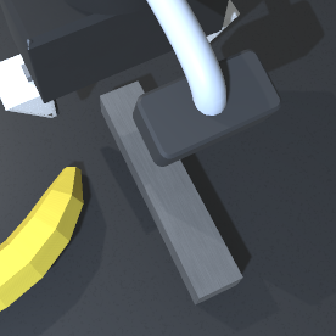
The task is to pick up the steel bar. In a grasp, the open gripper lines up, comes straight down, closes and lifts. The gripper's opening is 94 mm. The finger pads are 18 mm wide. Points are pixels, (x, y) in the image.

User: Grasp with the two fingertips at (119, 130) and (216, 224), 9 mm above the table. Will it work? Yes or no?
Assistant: No
